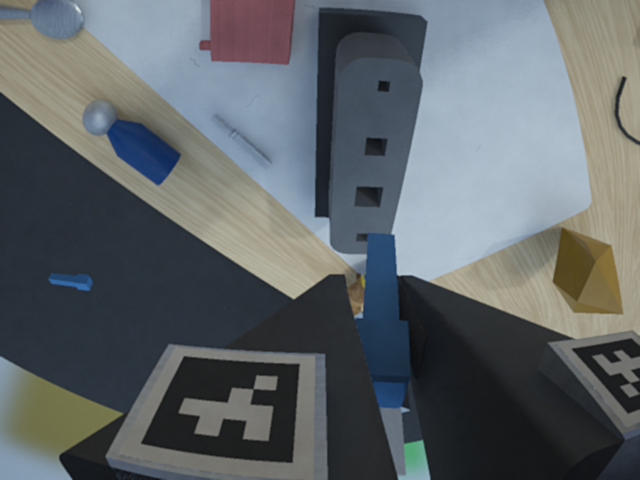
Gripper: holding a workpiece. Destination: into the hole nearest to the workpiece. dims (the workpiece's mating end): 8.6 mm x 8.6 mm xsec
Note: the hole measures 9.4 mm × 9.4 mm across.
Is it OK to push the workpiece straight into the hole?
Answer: Not yet. Tilt the workpiece's back end 4 deg right and 16 deg away from the camera, pivoting on its tip. Turn it 3 deg clockwise, as seen from its back end. Shift the workpiece 4.3 mm right and 1.1 mm away from the camera. Then slide it straight in.
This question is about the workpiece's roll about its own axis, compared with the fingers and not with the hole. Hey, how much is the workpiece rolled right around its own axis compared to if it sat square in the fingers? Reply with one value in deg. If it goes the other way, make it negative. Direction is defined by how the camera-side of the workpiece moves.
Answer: -2
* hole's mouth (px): (375, 147)
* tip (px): (380, 244)
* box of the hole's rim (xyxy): [364, 137, 387, 156]
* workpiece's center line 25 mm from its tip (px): (380, 296)
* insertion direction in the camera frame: [0.01, -0.74, 0.67]
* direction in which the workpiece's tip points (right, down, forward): [0.14, -0.54, 0.83]
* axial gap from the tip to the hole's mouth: 57.6 mm
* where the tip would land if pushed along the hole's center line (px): (365, 146)
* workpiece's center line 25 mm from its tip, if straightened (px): (388, 311)
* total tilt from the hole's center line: 16 deg
